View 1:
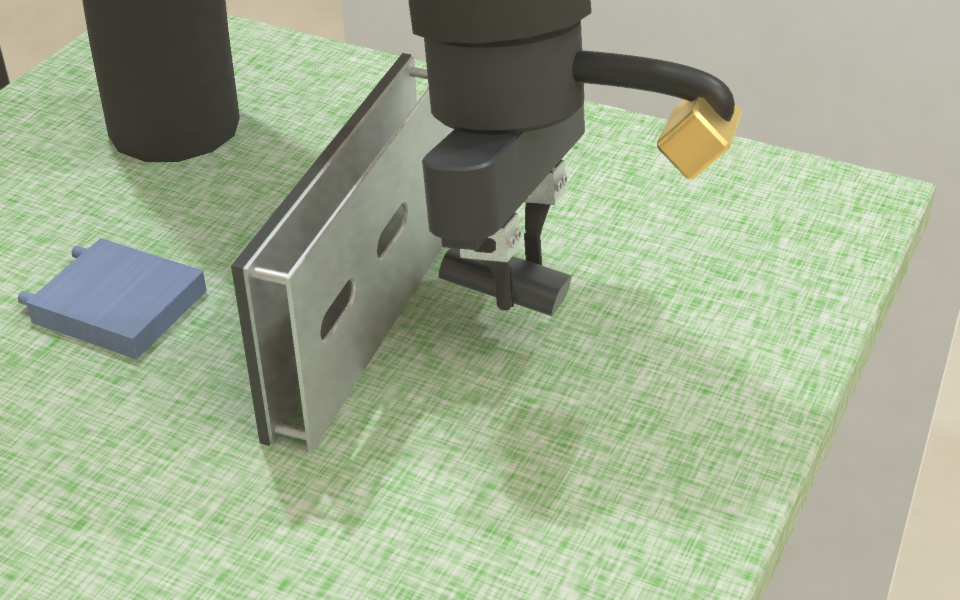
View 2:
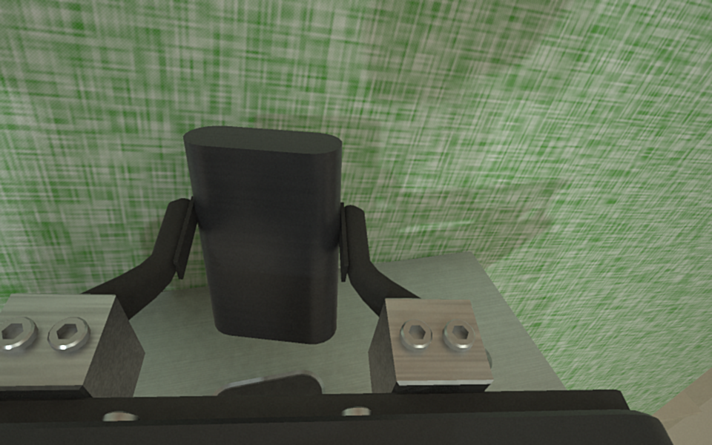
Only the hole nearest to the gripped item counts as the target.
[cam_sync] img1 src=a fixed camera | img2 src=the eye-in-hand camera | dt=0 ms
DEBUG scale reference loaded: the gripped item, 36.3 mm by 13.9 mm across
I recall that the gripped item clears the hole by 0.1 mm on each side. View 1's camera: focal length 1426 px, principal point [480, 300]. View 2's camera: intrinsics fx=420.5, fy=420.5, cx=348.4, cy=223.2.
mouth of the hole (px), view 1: [392, 230]
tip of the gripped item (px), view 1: [450, 258]
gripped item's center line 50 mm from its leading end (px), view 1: [548, 291]
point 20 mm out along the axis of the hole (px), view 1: [431, 238]
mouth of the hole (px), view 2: [267, 398]
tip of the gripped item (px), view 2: [275, 322]
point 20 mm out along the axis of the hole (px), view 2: [265, 364]
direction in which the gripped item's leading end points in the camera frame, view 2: [-0.04, 0.86, 0.51]
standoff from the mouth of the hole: 3.2 cm
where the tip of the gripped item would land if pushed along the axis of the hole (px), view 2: [278, 379]
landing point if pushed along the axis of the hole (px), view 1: [390, 245]

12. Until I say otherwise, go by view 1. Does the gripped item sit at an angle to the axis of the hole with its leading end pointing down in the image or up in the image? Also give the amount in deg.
up, 6.8 degrees

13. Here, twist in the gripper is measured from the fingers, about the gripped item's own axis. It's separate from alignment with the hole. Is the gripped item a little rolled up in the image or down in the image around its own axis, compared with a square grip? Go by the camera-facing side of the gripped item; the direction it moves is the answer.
up

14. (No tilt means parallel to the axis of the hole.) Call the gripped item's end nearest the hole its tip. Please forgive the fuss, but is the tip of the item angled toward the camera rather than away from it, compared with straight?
Yes

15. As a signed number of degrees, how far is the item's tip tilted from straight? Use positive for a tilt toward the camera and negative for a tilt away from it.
+5.8°

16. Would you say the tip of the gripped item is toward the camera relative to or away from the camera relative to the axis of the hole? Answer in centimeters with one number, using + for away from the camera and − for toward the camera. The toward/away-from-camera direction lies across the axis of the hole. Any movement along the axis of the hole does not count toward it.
0.0

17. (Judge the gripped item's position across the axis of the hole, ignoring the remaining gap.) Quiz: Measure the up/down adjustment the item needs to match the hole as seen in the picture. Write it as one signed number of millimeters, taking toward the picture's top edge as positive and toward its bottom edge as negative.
+7 mm

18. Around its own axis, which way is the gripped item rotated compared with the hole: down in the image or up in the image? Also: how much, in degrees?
up, 21.6 degrees

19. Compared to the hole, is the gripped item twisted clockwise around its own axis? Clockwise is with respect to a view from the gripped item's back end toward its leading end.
yes

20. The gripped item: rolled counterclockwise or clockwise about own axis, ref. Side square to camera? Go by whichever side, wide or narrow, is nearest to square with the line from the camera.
counterclockwise
